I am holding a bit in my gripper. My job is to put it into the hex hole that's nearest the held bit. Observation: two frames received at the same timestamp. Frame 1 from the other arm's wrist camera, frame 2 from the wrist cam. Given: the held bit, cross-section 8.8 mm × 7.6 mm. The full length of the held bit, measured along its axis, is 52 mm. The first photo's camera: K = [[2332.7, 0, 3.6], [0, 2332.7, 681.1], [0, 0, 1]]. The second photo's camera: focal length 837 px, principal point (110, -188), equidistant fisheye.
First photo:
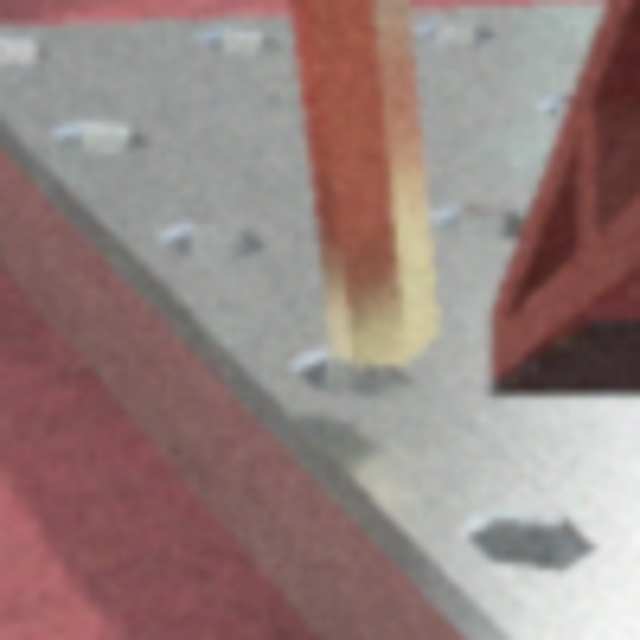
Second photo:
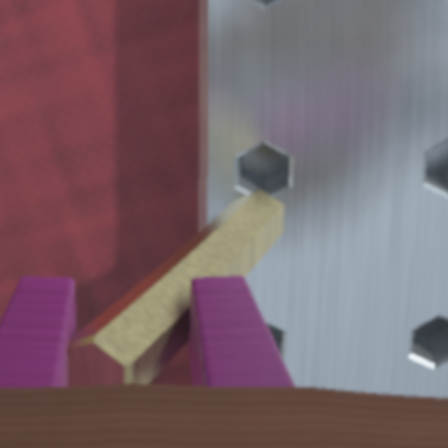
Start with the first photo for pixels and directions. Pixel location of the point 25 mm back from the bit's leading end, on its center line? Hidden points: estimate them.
(354, 54)

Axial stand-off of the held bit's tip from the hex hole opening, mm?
4.8 mm

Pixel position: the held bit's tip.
(385, 344)

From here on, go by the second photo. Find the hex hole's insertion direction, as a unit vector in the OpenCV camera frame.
[0.22, 0.14, 0.97]

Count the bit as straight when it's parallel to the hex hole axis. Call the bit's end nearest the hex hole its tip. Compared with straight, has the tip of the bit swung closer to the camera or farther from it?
closer

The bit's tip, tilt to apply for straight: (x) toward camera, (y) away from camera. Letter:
y

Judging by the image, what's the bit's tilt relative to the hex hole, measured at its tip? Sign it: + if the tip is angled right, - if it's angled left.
15°

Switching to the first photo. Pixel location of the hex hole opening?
(350, 371)

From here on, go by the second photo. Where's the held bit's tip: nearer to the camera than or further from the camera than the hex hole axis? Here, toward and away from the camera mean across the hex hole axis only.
Further

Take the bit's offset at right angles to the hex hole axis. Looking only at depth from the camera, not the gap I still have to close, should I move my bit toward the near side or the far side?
Toward the near side.

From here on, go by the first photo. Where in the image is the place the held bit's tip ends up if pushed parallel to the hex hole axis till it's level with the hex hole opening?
(377, 398)

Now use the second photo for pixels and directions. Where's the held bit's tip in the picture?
(260, 215)

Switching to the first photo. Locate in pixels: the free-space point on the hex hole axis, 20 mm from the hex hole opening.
(383, 141)

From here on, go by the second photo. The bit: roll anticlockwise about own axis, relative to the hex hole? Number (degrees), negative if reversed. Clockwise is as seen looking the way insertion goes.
0

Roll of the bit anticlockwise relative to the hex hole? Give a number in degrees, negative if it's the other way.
0

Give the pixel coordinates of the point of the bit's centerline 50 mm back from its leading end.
(102, 367)

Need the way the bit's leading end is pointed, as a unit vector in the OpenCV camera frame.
[0.46, 0.12, 0.88]

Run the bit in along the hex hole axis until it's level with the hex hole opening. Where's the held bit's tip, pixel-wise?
(261, 205)

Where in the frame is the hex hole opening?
(263, 172)

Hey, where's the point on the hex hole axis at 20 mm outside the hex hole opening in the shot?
(256, 214)

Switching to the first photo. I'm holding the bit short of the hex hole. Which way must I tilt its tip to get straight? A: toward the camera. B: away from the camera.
A

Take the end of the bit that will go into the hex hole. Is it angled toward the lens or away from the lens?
Away from the lens
